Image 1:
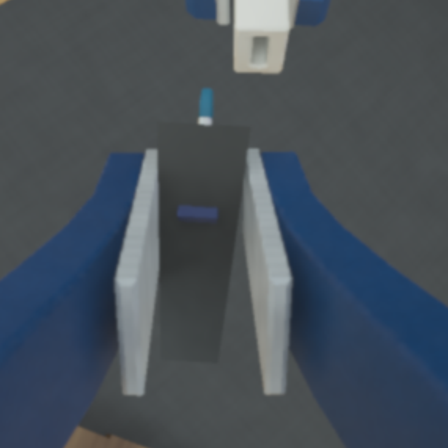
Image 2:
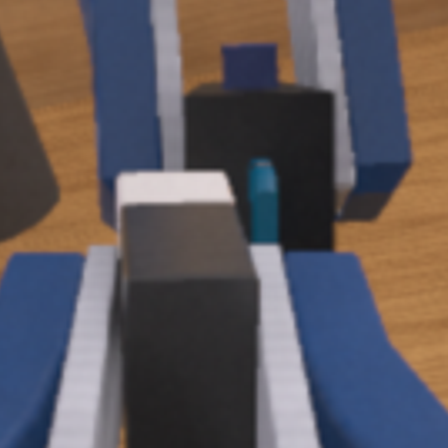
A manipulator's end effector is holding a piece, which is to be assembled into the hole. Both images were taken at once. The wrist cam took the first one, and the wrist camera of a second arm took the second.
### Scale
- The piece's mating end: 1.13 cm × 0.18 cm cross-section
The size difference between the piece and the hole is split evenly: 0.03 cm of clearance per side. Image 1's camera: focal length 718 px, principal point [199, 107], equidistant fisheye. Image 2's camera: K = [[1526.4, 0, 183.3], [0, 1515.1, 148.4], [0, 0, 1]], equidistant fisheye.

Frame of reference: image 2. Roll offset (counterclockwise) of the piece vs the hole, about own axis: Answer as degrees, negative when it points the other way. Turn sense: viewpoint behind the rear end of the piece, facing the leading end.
-1.6
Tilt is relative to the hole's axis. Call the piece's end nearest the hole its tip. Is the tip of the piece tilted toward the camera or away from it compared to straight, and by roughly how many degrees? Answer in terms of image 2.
Toward the camera, 1.6°
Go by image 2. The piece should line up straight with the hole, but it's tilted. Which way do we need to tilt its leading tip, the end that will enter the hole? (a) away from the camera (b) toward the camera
a
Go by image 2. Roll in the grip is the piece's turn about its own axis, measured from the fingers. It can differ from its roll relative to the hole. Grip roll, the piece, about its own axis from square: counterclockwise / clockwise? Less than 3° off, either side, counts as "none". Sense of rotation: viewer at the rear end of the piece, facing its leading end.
none
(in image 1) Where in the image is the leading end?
[207, 98]
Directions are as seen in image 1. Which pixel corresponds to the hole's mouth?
[259, 53]
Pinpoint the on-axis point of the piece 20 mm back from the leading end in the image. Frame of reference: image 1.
[198, 231]
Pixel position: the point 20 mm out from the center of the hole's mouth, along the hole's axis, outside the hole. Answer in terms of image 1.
[260, 180]
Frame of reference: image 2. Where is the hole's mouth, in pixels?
[171, 284]
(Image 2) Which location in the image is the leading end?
[267, 249]
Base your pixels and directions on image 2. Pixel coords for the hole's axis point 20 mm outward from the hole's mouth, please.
[159, 211]
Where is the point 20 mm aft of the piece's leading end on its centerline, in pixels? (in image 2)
[251, 187]
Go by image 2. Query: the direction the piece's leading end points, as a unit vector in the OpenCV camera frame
[0.02, 0.22, -0.98]
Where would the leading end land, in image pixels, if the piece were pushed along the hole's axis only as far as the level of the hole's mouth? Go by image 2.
[279, 279]
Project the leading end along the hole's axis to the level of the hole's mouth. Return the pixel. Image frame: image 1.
[208, 52]
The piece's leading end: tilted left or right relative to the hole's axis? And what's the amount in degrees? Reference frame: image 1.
2.4° right
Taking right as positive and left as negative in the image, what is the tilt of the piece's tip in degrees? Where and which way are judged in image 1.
2.4°
